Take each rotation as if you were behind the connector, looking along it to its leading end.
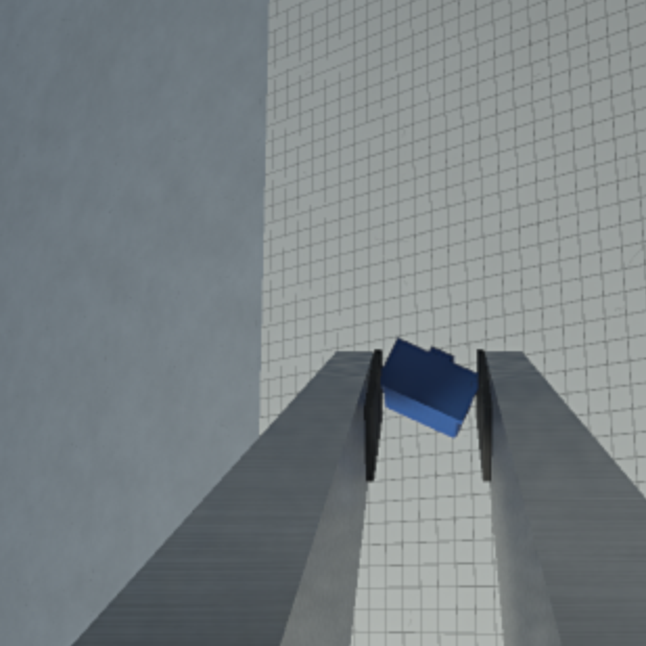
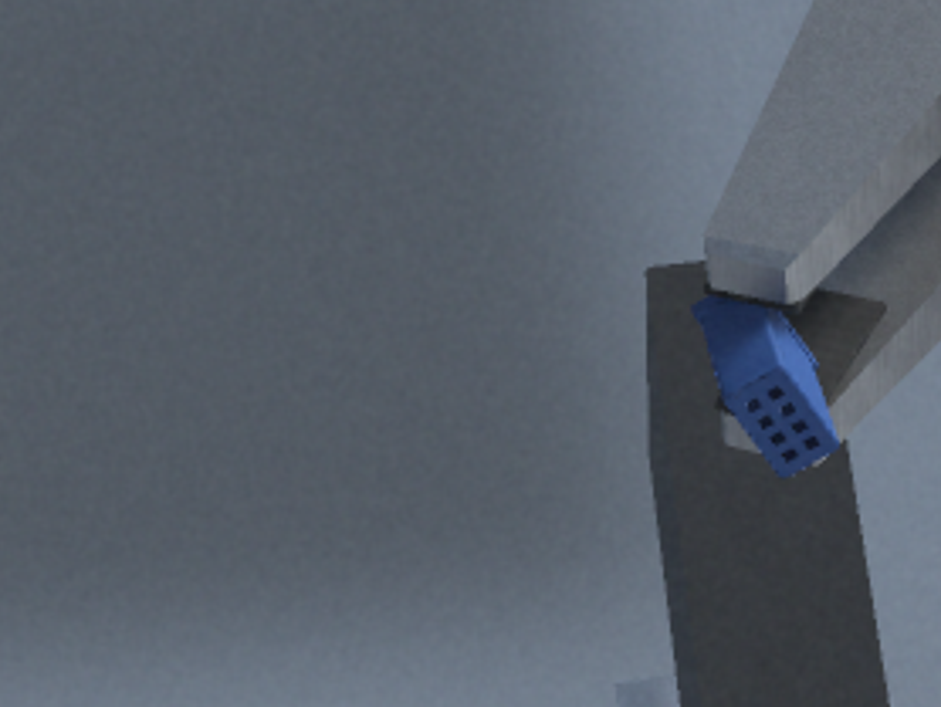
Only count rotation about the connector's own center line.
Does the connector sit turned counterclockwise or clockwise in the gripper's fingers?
Clockwise
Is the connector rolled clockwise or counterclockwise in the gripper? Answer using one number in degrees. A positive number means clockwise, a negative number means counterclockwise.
25
